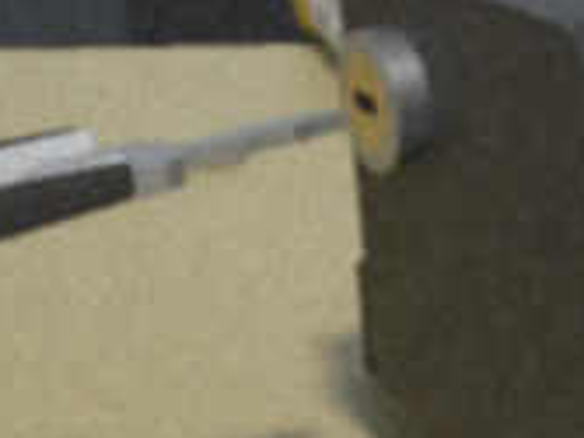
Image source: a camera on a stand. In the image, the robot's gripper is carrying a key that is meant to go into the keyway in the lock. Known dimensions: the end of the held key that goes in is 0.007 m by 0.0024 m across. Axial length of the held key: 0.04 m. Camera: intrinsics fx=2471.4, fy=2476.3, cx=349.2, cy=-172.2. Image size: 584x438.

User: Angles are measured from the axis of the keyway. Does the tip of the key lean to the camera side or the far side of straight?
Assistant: It leans to the camera side, by 6.4°.
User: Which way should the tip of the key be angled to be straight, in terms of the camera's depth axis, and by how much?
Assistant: Away from the camera, 6.4°
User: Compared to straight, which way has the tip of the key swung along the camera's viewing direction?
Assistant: Toward the camera
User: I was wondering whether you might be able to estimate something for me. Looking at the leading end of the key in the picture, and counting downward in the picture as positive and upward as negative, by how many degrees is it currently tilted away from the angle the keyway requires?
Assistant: -1.9°
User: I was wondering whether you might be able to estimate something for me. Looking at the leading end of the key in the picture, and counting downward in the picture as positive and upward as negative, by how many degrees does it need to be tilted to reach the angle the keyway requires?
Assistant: +1.9°
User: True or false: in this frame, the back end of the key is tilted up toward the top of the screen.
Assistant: False
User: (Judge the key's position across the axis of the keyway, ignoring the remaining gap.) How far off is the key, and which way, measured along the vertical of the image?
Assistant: 1 mm toward the bottom
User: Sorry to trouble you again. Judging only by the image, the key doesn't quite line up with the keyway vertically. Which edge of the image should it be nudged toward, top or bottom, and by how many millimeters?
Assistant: Top, 1 mm
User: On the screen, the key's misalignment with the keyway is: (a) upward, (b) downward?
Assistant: (b) downward
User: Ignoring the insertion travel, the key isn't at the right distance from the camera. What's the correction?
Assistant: Move it farther from the camera.
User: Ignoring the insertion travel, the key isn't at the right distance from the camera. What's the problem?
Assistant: It's too close to the camera.
